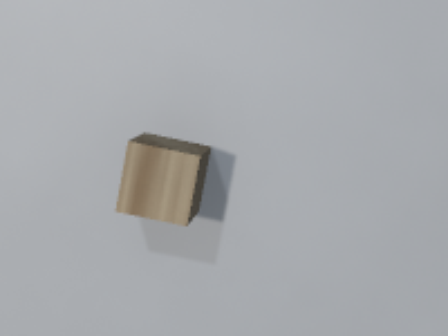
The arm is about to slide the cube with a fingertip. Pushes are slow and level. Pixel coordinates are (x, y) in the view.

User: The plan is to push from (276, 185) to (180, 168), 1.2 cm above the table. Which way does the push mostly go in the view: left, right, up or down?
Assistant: left

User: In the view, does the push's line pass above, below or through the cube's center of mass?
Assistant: Above it

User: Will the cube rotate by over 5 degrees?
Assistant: Yes.
